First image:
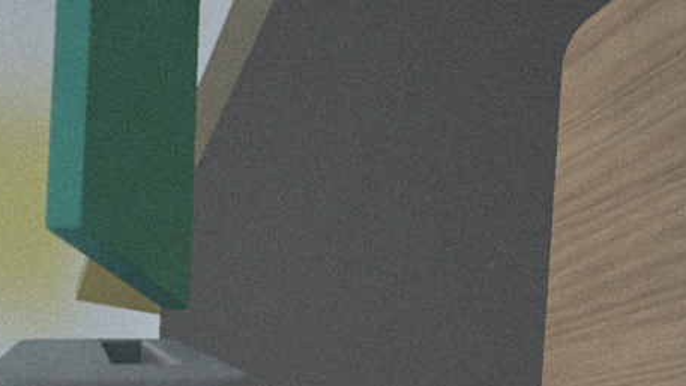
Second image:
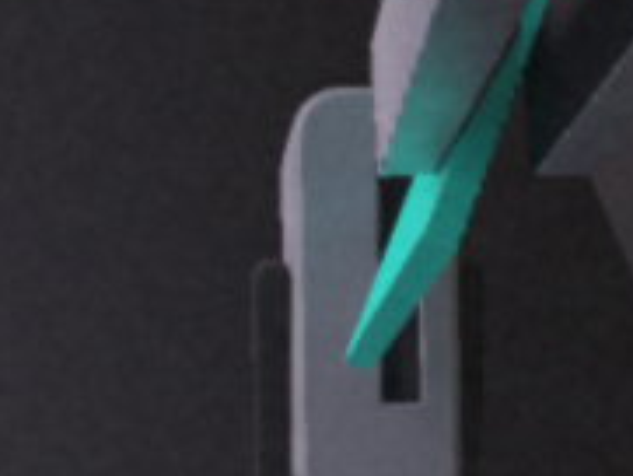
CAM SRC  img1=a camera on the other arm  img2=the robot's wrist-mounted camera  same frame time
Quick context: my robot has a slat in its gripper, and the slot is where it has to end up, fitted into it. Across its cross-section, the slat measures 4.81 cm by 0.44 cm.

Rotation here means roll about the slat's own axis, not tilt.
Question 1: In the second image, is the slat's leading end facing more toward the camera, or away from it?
Away

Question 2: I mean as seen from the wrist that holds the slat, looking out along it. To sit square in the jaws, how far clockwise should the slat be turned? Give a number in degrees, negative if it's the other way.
-22

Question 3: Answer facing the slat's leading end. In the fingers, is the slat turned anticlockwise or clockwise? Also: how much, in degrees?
Anticlockwise, 22°

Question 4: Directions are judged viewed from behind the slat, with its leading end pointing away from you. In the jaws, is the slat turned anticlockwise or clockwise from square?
Clockwise

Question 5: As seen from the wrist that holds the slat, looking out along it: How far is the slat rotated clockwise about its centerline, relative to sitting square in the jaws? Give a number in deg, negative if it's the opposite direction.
+22
